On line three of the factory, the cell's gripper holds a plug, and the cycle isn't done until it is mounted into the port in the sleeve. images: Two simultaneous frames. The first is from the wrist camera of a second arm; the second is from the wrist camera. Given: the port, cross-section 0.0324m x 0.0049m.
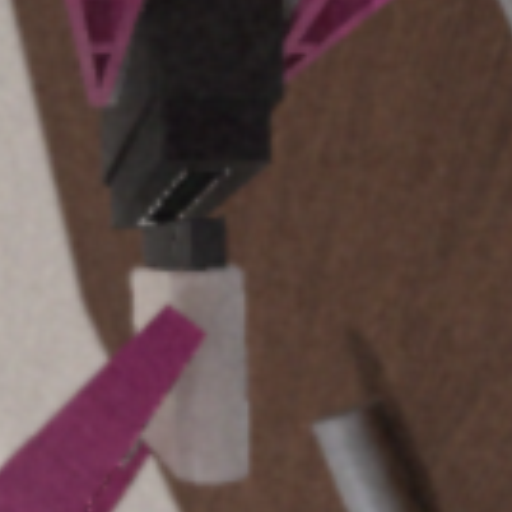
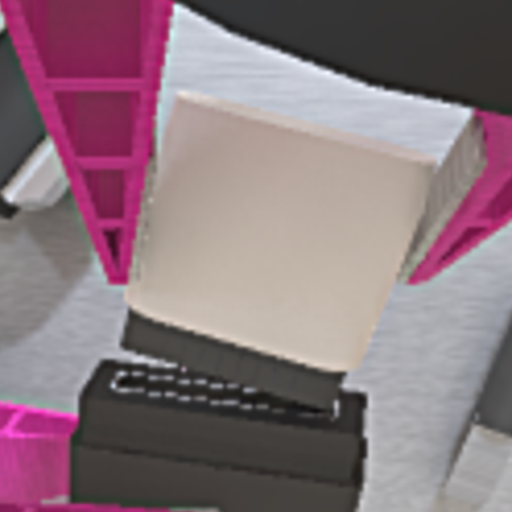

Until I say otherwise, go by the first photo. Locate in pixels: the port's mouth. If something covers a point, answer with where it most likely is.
(178, 200)

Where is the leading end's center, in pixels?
(178, 221)

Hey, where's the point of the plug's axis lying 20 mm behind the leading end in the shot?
(185, 358)

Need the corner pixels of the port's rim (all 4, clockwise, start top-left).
(188, 170), (227, 170), (171, 223), (141, 223)

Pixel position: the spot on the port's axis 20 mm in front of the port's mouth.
(179, 337)

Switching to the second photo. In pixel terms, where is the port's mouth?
(223, 394)

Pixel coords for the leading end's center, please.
(225, 375)

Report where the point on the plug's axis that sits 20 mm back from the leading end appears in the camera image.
(268, 240)

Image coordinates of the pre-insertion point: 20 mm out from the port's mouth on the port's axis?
(238, 261)

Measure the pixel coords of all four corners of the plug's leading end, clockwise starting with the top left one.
(125, 339), (332, 401), (330, 413), (118, 349)

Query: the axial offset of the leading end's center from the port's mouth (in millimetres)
3.1

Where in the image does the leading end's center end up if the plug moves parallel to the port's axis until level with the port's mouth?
(223, 394)

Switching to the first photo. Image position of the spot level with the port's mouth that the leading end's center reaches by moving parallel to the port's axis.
(178, 200)

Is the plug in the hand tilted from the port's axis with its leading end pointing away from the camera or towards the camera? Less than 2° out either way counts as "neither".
Towards

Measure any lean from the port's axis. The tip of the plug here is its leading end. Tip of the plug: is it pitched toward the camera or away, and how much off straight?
Toward, 11°

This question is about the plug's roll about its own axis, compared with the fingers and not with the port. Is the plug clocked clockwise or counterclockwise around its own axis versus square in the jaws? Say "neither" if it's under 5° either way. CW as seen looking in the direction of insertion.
Clockwise

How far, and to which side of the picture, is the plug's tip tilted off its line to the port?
2° to the left

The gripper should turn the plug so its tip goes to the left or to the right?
So the tip goes to the right.

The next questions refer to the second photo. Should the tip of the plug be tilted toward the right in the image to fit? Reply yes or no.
yes
